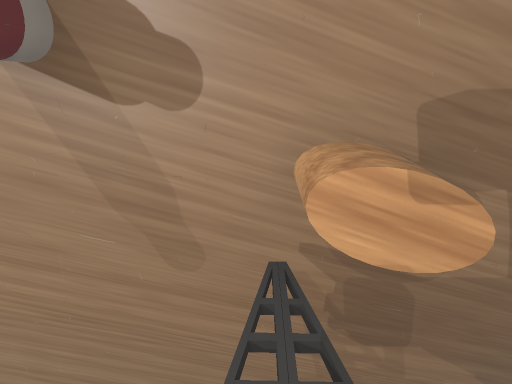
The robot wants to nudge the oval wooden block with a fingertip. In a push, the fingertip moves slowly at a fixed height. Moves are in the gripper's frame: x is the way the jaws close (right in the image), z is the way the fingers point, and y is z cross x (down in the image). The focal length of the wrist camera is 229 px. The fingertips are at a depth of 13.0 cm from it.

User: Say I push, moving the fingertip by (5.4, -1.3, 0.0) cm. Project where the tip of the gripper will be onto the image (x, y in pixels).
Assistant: (379, 249)

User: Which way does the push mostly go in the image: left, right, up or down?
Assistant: right

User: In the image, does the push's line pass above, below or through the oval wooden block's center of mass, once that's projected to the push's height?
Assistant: Below it

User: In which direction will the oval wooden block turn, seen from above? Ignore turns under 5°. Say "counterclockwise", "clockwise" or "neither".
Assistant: counterclockwise
